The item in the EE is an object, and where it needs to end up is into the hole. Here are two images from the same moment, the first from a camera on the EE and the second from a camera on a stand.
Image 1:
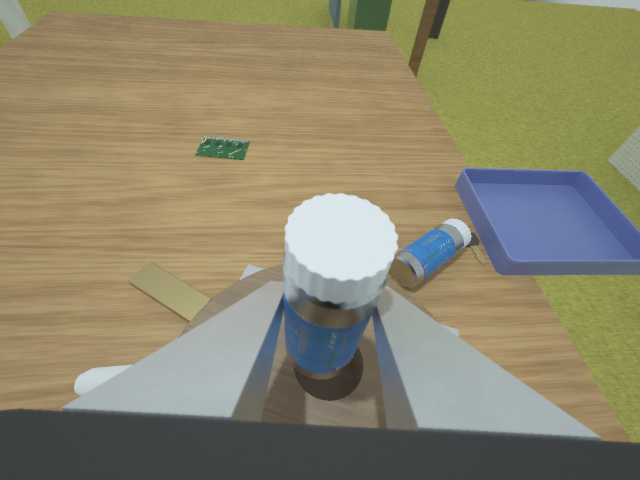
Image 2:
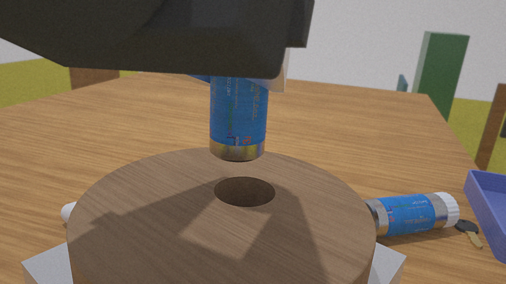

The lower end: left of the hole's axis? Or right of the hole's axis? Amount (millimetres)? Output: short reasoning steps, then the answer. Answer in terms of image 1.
Lower end at (319, 344), hole at (328, 362)
Gap along the axis ≈ 24.4 mm
Pushed straight in, it lands at (316, 361)
Its miss has a component of 12.1 px left
Scale that way ≈ 1.84 px/mm
Offset = 12.1 / 1.84 = 6.6 mm
Final answer: 6.6 mm left
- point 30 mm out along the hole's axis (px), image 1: (334, 341)
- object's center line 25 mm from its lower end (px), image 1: (323, 322)
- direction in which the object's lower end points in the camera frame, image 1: [-0.07, 0.63, 0.77]
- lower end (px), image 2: (236, 152)
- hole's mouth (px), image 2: (244, 190)
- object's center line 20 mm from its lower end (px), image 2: (238, 121)
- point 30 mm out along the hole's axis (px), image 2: (247, 146)
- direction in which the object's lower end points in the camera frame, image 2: [-0.05, 0.94, 0.35]
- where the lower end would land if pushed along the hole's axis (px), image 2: (235, 187)
